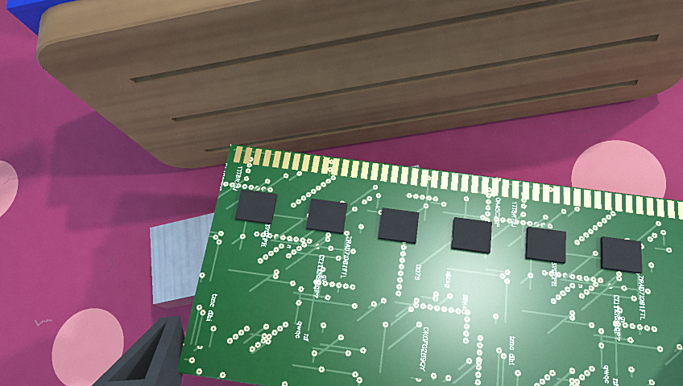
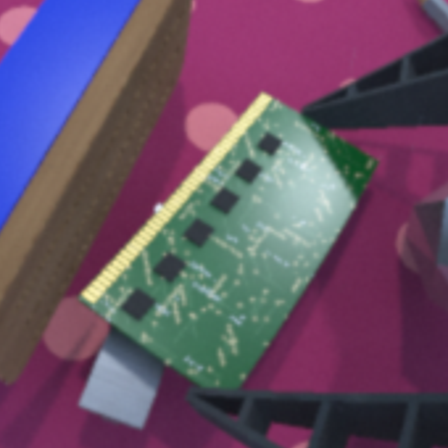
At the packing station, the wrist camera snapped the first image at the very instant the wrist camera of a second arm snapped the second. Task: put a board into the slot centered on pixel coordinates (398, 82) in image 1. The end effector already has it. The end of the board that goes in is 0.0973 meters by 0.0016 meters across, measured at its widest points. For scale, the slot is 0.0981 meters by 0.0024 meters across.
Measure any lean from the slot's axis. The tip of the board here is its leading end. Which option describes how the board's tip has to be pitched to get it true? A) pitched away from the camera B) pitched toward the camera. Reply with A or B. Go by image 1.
B
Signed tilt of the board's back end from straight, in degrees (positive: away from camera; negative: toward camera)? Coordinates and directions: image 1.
-3°
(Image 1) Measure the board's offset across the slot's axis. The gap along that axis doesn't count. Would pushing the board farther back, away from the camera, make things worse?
Yes
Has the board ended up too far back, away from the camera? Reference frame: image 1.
Yes
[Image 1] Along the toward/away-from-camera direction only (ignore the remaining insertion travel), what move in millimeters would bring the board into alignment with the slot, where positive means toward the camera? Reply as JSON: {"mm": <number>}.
{"mm": 8.8}
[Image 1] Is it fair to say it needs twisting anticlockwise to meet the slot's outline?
Yes
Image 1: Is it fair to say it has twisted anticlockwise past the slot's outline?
No
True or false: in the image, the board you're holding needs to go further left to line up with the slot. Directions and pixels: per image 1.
True
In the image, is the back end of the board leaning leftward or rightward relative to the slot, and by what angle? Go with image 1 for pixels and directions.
Leftward, 12°
